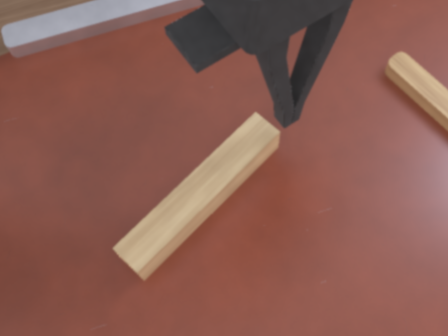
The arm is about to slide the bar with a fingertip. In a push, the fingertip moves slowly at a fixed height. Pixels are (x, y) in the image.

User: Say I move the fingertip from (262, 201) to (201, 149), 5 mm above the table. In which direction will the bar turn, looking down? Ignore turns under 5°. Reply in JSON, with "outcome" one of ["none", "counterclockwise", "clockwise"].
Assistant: {"outcome": "counterclockwise"}
